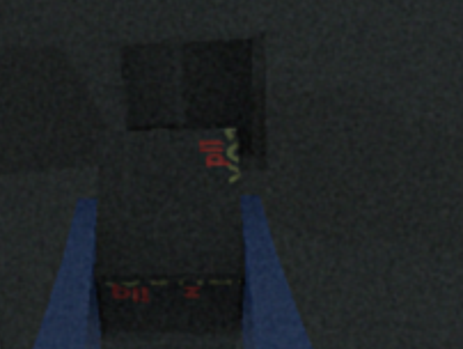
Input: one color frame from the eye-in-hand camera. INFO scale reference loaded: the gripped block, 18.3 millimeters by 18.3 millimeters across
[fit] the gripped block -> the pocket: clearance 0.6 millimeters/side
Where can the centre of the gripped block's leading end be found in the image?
(168, 171)
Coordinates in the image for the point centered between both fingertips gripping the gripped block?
(169, 228)
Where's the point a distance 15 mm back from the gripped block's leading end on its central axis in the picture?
(169, 257)
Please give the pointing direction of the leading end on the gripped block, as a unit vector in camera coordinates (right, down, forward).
[-0.01, -0.78, 0.63]
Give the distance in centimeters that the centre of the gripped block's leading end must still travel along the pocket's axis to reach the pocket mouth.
1.4 cm
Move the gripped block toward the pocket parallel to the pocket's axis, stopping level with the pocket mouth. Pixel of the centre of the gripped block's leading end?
(168, 124)
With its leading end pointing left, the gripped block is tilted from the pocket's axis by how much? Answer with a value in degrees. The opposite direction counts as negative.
-1
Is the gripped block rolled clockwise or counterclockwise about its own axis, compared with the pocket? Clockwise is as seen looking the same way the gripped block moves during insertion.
clockwise
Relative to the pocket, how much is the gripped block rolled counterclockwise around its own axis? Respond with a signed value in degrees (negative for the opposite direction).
-2
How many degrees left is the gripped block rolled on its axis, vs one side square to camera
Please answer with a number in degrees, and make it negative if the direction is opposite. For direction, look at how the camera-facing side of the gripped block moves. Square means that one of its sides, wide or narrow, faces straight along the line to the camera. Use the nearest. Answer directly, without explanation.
0
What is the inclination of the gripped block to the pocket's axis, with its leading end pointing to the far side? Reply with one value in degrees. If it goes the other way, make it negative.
-19
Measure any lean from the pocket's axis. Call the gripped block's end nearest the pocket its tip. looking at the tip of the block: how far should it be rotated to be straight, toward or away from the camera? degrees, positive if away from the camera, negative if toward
+19°
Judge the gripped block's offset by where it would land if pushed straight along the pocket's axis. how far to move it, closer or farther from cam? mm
closer, 3 mm
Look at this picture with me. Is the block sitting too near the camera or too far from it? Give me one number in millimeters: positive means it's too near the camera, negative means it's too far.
-3 mm
